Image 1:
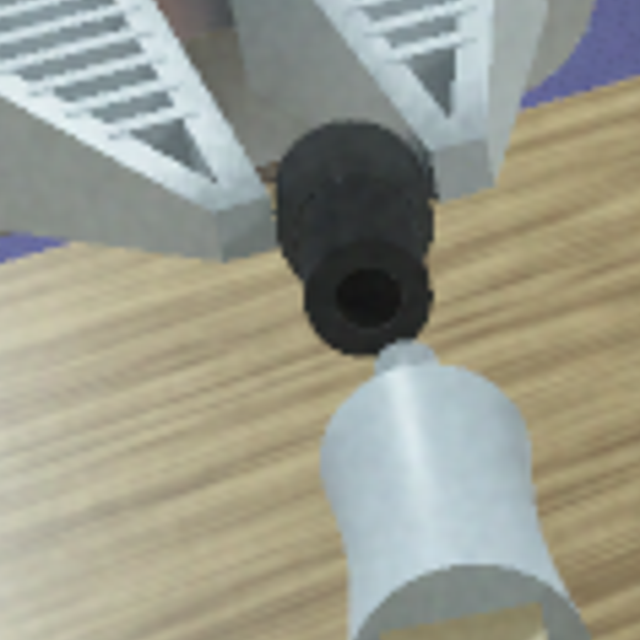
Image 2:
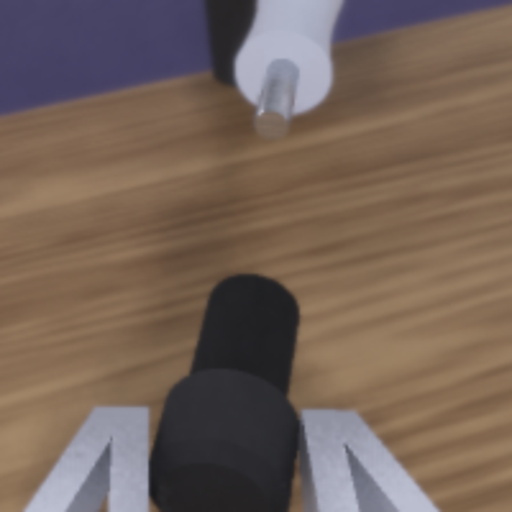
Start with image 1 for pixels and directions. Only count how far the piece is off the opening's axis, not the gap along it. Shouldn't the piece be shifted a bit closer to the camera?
No
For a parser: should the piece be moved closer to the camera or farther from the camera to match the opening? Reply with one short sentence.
It should be moved farther from the camera.
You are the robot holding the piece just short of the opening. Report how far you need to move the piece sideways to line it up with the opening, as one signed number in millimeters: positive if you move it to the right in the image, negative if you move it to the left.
-1.6 mm
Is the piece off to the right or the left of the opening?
It's off to the right.
